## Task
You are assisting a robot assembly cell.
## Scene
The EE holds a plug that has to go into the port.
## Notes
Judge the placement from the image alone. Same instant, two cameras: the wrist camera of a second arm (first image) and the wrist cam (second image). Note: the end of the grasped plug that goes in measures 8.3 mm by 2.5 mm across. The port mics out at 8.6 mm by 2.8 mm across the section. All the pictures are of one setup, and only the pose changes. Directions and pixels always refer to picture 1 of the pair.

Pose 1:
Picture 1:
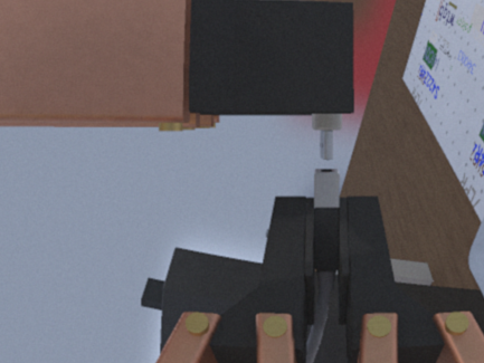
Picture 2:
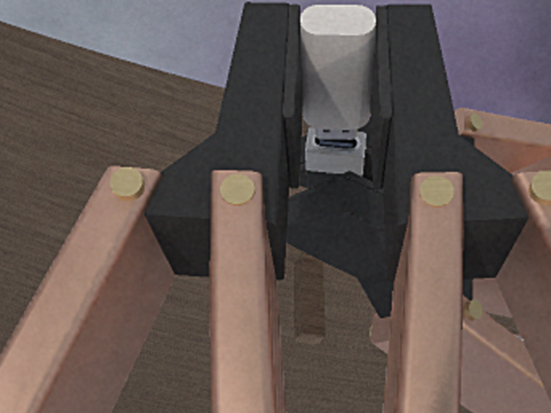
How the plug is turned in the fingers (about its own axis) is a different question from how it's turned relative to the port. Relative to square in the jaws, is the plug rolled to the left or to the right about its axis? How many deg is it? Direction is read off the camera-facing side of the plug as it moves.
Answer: 0.0 degrees
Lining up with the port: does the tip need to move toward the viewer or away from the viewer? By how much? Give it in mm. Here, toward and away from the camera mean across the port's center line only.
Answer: 0 mm
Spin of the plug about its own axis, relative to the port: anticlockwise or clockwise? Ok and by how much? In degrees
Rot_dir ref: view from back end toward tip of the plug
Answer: Anticlockwise, 5.9 degrees
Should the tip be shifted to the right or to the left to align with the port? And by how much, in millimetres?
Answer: 0 mm
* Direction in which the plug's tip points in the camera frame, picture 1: [0.00, 1.00, -0.01]

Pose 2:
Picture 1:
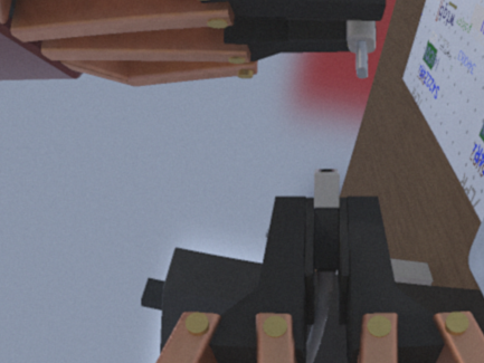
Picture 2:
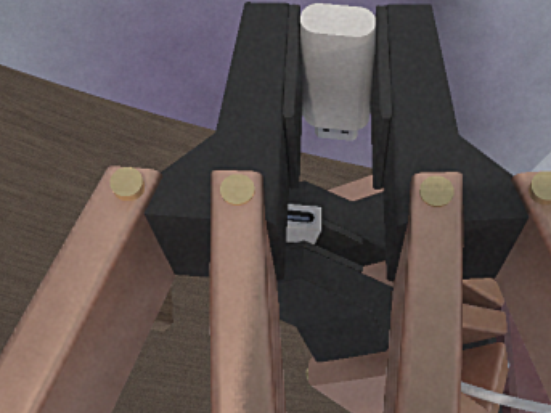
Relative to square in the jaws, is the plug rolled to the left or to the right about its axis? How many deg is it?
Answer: Left, 6.4 degrees
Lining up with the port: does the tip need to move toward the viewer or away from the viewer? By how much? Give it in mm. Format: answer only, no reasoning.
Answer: Away, 4 mm
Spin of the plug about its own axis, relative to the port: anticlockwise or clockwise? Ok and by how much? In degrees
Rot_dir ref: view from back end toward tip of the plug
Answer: Clockwise, 6.4 degrees
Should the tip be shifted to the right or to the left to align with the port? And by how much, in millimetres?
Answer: Left, 8 mm
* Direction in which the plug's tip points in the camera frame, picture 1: [-0.01, 0.98, -0.20]

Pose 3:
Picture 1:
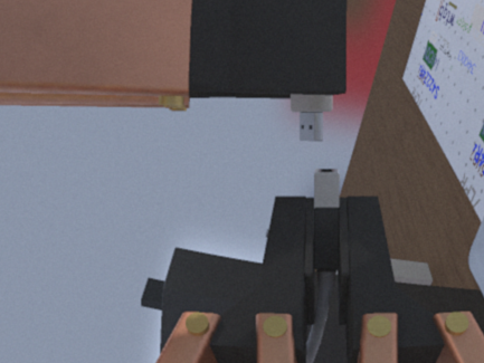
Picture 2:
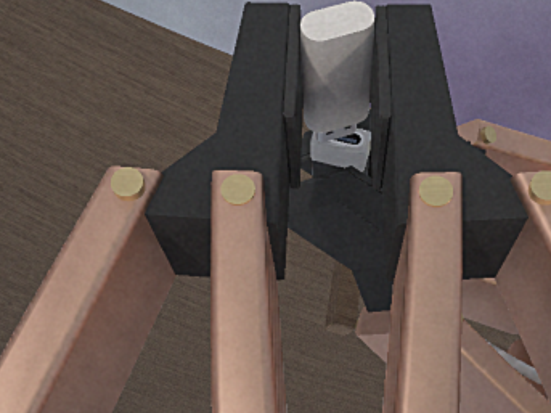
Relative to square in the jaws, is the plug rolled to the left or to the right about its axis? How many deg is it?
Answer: Right, 20.0 degrees
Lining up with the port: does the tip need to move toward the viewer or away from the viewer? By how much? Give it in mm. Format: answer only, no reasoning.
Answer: 0 mm
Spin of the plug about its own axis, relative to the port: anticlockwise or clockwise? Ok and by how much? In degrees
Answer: Anticlockwise, 34.9 degrees
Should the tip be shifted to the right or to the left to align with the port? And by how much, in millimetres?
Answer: Right, 4 mm
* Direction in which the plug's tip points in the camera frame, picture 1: [0.00, 1.00, -0.01]

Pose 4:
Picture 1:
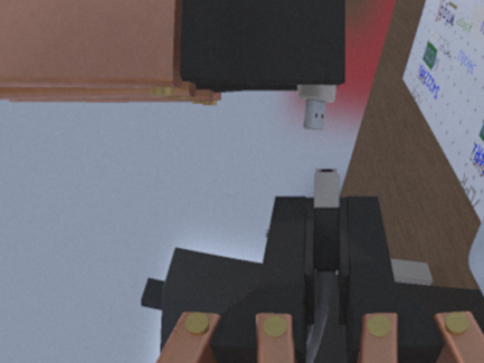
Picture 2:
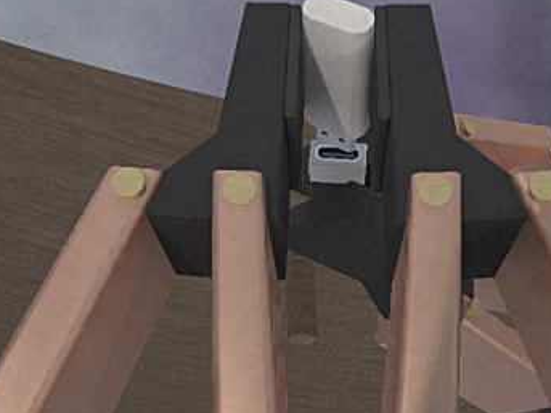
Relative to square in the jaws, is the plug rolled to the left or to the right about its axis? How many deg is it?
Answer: Left, 26.6 degrees
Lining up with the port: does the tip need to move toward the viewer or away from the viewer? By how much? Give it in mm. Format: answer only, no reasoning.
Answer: 0 mm
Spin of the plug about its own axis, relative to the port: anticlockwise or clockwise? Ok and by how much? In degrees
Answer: Clockwise, 23.1 degrees
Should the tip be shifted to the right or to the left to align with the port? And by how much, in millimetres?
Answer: Right, 3 mm
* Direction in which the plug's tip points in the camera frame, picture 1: [-0.09, 1.00, -0.02]
